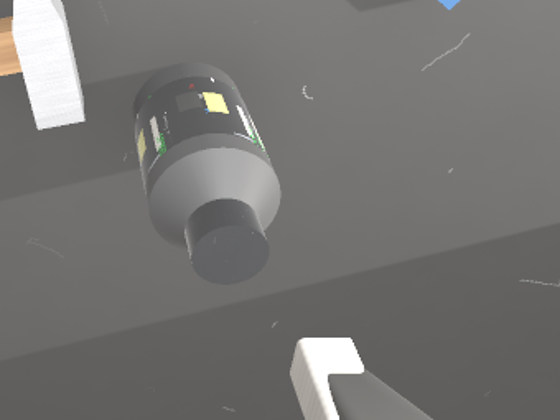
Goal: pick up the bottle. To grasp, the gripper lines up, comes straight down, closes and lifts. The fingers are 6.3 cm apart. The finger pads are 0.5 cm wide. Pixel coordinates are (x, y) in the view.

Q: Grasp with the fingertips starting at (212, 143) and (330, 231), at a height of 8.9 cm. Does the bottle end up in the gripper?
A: No
